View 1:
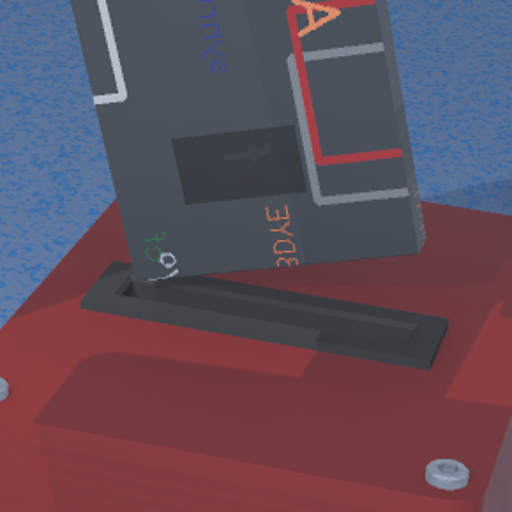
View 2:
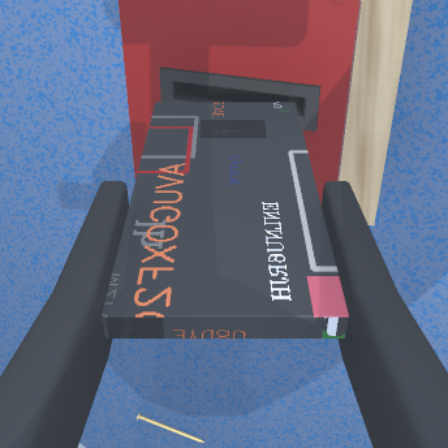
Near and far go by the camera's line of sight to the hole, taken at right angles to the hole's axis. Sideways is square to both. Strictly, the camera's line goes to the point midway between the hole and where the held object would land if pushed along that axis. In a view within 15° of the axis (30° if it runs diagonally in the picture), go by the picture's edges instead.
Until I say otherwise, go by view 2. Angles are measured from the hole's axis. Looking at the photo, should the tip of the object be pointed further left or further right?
It should be pointed further right.
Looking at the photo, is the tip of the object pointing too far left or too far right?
It's pointing too far left.
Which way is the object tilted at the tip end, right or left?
Left
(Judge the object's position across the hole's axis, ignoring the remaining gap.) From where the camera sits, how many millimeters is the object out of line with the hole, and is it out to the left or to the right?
1.3 mm, to the left
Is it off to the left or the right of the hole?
left
